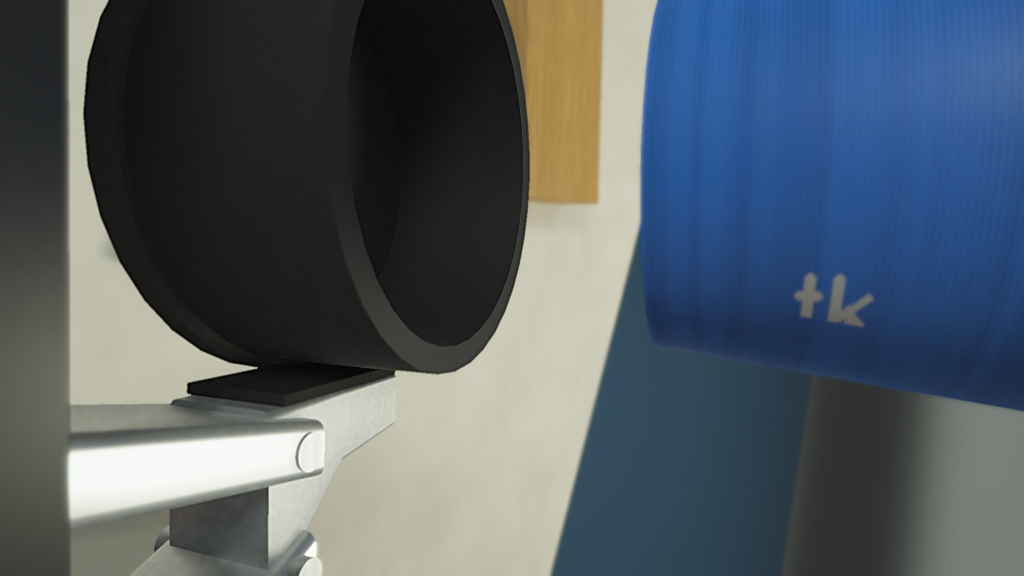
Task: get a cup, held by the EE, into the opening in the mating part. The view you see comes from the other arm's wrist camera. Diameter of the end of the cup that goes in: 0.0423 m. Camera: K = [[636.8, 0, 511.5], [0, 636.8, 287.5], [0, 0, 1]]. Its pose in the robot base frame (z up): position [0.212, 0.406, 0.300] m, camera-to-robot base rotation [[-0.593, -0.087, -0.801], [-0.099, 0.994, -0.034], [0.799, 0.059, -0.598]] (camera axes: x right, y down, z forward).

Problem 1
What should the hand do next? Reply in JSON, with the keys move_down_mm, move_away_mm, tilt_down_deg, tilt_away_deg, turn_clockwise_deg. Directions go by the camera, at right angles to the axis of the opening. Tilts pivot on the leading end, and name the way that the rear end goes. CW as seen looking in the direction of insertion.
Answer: {"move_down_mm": -3.4, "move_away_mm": -1.2, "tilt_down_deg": 0, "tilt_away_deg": 0, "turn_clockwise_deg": 0}
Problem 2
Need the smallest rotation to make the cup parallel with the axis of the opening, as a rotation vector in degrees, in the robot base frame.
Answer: [0, 0, 0]
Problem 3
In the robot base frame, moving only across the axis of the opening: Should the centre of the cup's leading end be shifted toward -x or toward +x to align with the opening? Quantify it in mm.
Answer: +x, 2.0 mm
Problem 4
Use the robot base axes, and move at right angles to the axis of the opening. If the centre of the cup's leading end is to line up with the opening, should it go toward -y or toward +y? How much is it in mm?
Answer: -y, 2.9 mm
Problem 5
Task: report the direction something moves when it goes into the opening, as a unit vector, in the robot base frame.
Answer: [0.29, 0.04, -0.96]
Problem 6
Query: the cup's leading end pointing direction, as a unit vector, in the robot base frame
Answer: [0.29, 0.04, -0.96]
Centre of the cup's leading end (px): (667, 175)
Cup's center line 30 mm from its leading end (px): (952, 169)
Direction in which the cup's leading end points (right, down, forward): [-0.94, -0.04, 0.34]
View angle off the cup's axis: 83 degrees
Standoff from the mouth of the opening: 27.4 mm
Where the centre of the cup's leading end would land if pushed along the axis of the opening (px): (464, 178)
